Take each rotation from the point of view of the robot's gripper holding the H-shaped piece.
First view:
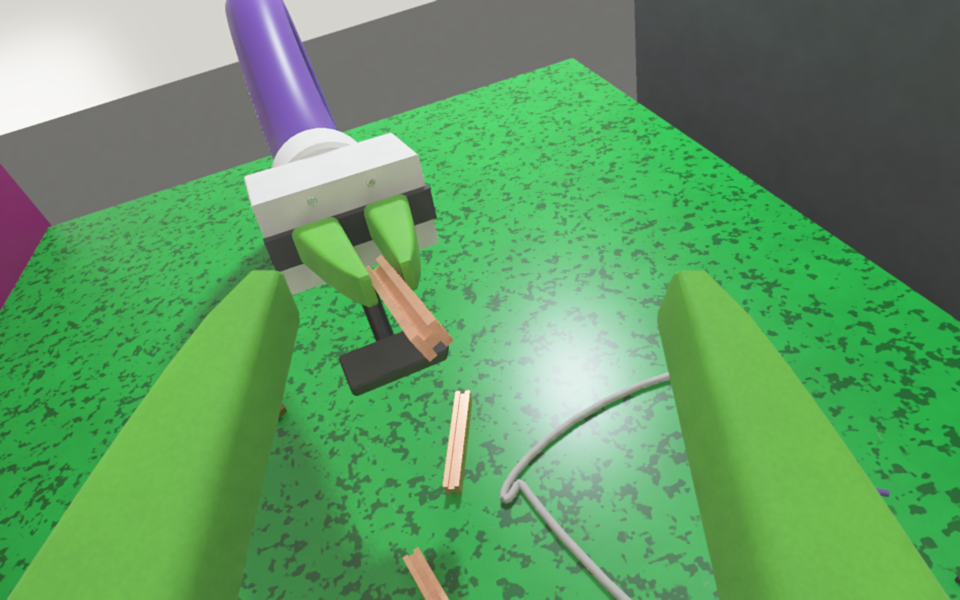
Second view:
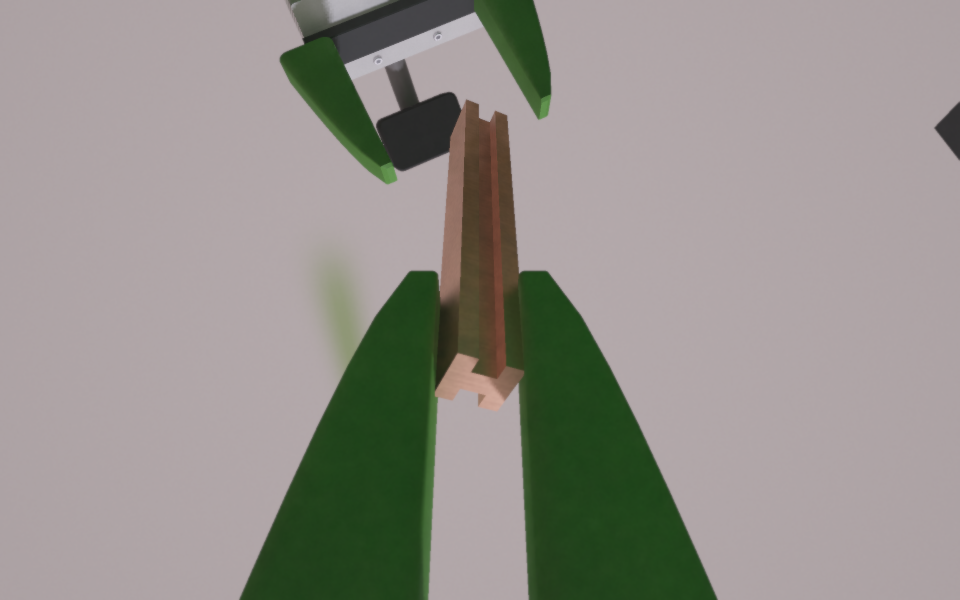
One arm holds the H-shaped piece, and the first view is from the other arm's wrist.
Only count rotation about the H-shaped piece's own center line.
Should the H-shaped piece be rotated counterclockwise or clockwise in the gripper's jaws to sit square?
counterclockwise
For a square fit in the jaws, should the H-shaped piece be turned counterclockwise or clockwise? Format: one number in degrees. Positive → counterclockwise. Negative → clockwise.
+22
